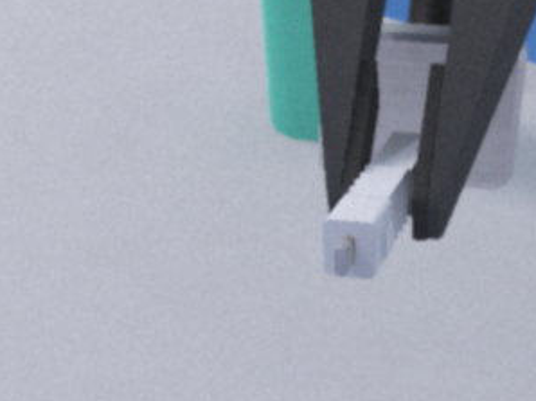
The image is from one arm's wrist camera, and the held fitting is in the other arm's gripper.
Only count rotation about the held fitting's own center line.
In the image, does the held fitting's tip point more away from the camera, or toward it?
toward
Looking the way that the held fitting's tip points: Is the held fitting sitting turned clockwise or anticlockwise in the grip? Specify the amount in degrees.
clockwise, 2 deg
